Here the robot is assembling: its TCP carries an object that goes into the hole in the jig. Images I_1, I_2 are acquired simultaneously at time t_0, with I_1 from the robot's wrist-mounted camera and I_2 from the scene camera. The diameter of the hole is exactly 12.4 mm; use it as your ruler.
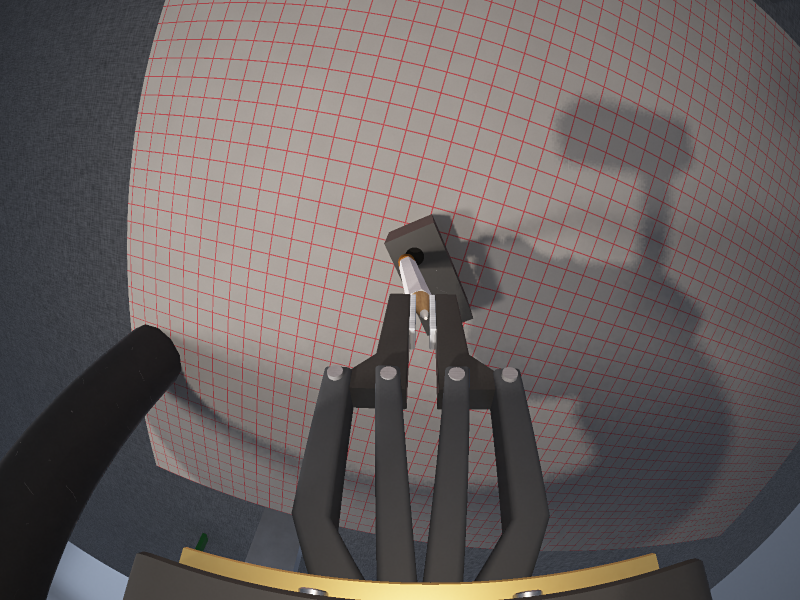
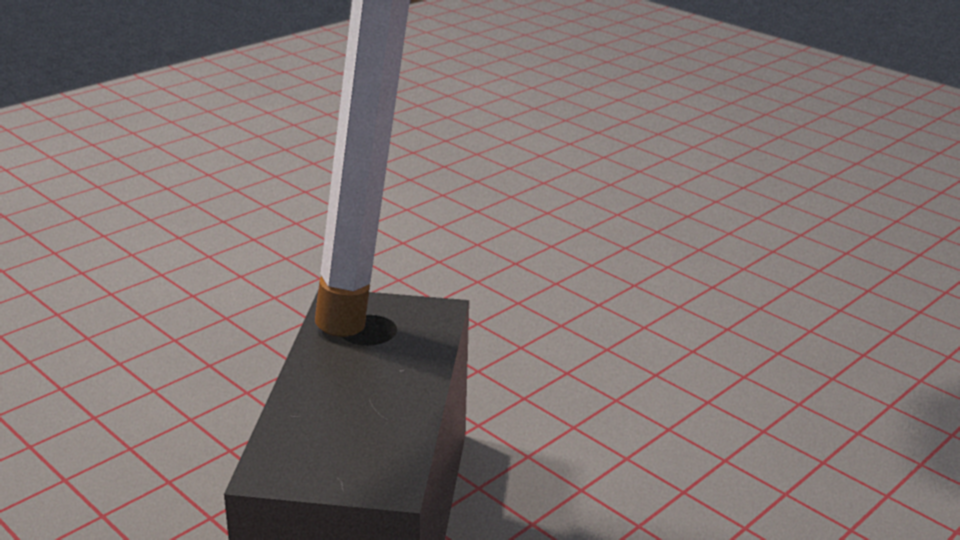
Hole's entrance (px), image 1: (414, 256)
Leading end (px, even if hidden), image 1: (406, 261)
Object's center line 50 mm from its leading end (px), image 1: (411, 277)
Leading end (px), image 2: (339, 326)
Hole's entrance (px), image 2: (368, 329)
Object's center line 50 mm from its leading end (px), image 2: (367, 106)
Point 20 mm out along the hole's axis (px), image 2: (366, 247)
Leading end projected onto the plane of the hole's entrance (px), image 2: (339, 329)
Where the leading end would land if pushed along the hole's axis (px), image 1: (406, 261)

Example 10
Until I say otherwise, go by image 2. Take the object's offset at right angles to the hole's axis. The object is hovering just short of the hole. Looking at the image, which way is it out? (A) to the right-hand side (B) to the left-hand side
B

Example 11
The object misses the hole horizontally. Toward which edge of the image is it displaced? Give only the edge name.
left

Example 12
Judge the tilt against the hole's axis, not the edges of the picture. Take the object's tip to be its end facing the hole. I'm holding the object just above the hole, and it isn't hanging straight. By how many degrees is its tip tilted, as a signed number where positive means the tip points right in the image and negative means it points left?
-8.0°

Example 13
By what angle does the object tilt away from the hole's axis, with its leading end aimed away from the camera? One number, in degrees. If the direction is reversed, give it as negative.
-1.6

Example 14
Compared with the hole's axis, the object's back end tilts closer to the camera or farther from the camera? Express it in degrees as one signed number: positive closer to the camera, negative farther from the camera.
-1.6

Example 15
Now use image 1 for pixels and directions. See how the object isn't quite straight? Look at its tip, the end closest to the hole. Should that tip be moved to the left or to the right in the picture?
Right

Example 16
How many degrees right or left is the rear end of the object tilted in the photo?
4.9° right.
